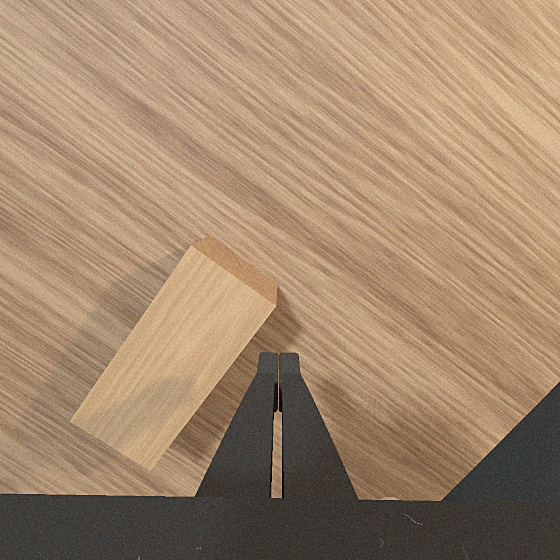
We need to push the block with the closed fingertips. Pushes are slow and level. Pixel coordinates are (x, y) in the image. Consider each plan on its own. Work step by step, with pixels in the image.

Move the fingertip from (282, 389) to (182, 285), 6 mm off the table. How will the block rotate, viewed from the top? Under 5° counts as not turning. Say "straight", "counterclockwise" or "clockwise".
Center of mass: (181, 347)
Looking along the push, its line passes 20 mm right of the center of mass.
Pushing on the right turns it counterclockwise.
Answer: counterclockwise

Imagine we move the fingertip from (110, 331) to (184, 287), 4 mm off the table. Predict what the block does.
Center of mass: (181, 347)
Looking along the push, its line passes 27 mm left of the center of mass.
Pushing on the left turns it clockwise.
Answer: It slides, and turns clockwise by about 10° (seen from above).

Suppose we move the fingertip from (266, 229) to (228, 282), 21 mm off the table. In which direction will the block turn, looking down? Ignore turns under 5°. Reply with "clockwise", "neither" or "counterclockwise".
Center of mass: (181, 347)
The line of the push goes through the center of mass.
That leaves almost no lever to turn it.
Answer: neither
